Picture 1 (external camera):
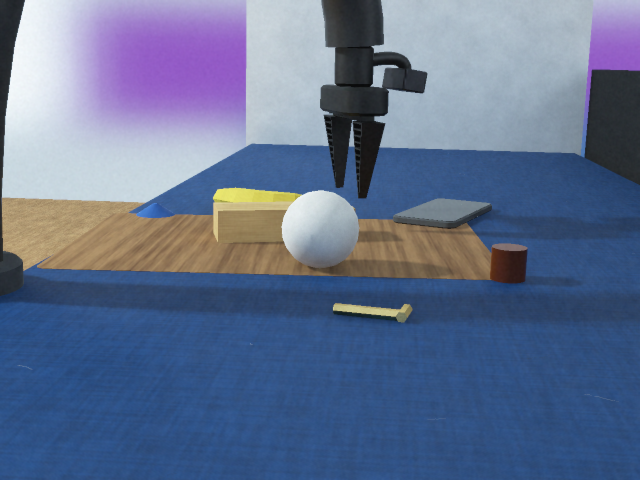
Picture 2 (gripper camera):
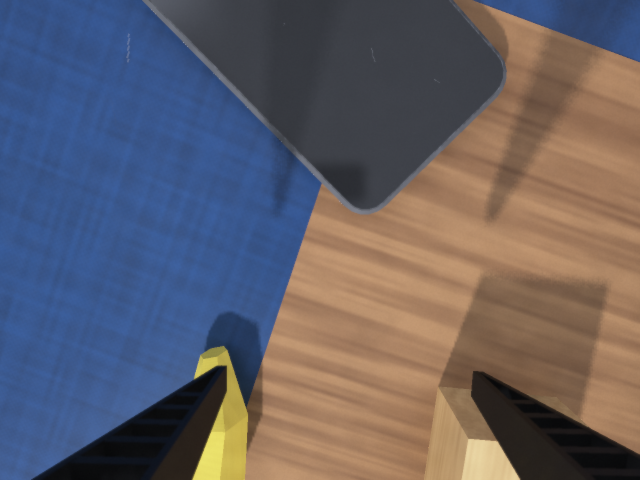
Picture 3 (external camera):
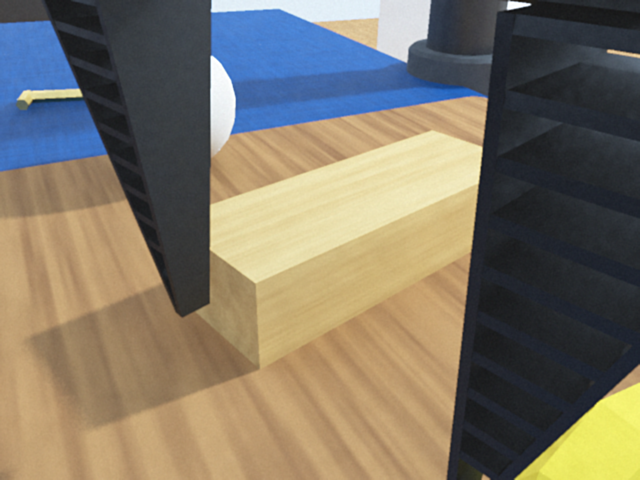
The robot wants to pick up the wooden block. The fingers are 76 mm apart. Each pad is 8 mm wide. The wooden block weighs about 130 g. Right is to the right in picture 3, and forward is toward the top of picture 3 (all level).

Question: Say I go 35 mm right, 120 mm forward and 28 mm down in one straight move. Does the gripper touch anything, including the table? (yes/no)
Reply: yes
